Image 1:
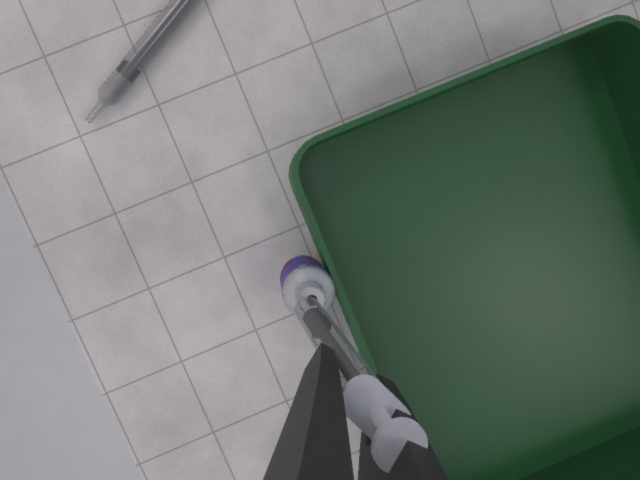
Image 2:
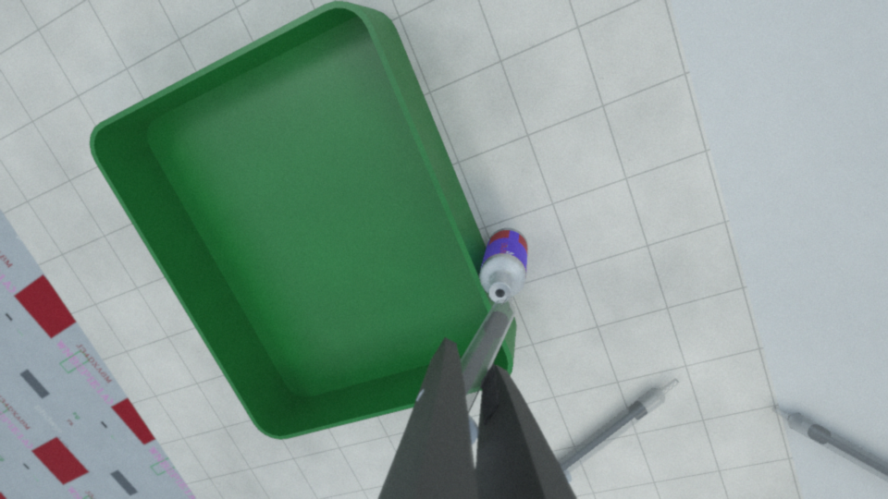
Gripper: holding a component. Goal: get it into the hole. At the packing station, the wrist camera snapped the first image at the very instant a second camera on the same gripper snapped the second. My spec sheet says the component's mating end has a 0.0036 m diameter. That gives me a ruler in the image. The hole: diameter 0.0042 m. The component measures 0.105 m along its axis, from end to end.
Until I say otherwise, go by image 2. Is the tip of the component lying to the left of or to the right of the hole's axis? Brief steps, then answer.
Leading end at (509, 299), hole at (499, 293)
Gap along the axis ≈ 3.0 mm
Pushed straight in, it lands at (510, 296)
Its miss has a component of 10.4 px right
Scale that way ≈ 2.4 px/mm
Offset = 10.4 / 2.4 = 4.3 mm
So: Right

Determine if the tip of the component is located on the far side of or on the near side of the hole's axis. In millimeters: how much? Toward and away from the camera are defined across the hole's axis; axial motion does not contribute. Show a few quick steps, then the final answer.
Leading end at (509, 299), hole at (499, 293)
Gap along the axis ≈ 3.0 mm
Pushed straight in, it lands at (510, 296)
Its miss has a component of 1.3 px to the far side
Scale that way ≈ 2.15 px/mm
Offset = 1.3 / 2.15 = 0.6 mm
So: Far side, 0.6 mm

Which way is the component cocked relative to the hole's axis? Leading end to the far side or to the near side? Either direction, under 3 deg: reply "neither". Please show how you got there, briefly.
Leading end at (509, 299)
50 mm back along its center line: (482, 351)
If it were straight, that would be at (501, 366)
The difference has a component of 10.8 px to the near side
At about 2.63 px/mm, that's 10.8 / 2.63 = 4.1 mm
Its rear end leans asin(4.1 / 50) = 5° that way, so its leading end points to the far side
So: Far side
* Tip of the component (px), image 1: (300, 299)
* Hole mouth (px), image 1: (312, 300)
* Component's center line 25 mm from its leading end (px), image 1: (315, 320)
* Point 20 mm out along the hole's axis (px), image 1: (316, 311)
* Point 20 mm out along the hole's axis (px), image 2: (496, 315)
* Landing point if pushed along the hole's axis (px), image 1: (300, 297)

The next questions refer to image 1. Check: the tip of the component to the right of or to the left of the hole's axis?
Left
